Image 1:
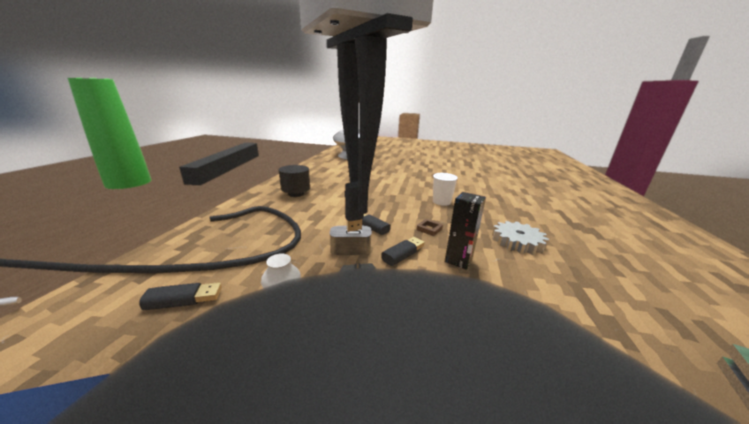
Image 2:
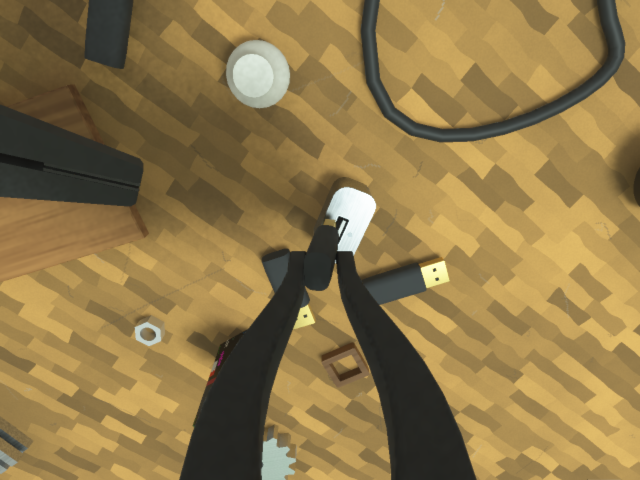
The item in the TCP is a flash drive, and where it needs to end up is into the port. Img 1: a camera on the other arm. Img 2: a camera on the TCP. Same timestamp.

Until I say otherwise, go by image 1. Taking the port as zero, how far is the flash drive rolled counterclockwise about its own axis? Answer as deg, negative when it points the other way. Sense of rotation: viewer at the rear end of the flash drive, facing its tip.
19
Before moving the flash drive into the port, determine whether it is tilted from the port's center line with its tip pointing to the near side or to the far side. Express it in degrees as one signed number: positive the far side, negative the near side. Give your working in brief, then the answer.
If it were straight, the flash drive would be seen about 61° from end-on
It's seen about 53° from end-on
Its rear end leans 61 - 53 = 8° to the near side, so its tip points to the far side
So: 8
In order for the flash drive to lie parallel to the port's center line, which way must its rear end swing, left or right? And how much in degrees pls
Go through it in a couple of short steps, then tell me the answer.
Tip at [354, 229]
30 mm back along its center line: [354, 197]
If it were straight, that would be at [354, 195]
The difference has a component of 0.3 px right
At about 1.3 px/mm, that's 0.3 / 1.3 = 0.2 mm
Its rear end leans asin(0.2 / 30) = 0° that way
So: 0°
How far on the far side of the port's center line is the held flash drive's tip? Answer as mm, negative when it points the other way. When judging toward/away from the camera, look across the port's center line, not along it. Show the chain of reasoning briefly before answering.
Image 1: tip at [354, 229], port at [353, 231]
Image 2: tip at [329, 232], port at [338, 230]
Let g be the gap along the axis, d the offset away from image 1's camera, and s the offset to the right in image 1
s ≈ 0.7 mm
In image 1 it looks 1.9 mm out along the axis: 0.87 g + 0.49 d = 1.9
In image 2 it looks -3.8 mm across the axis (right is positive): 0.87 d - 0.49 s = -3.8
Solving: g = 4.4 mm, d = -4.0 mm
So: -4.0
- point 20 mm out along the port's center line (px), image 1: [353, 210]
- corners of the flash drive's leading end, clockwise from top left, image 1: [346, 229], [360, 226], [362, 229], [348, 232]
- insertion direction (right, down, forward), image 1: [-0.03, 0.91, 0.42]
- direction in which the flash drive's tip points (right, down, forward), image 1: [-0.05, 0.84, 0.54]
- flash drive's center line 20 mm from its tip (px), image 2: [324, 249]
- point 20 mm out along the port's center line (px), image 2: [340, 248]
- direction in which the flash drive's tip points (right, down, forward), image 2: [0.12, -0.34, 0.93]
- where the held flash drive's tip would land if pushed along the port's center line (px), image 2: [329, 228]
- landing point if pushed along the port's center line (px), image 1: [354, 234]
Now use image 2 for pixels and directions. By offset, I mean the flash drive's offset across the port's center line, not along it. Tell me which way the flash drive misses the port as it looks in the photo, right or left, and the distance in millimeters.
Left, 3.9 millimeters
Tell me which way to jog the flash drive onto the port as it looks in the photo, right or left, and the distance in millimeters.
Right, 3.9 millimeters
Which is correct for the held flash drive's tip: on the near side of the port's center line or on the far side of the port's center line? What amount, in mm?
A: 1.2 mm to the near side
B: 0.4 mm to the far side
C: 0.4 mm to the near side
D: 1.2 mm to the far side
A
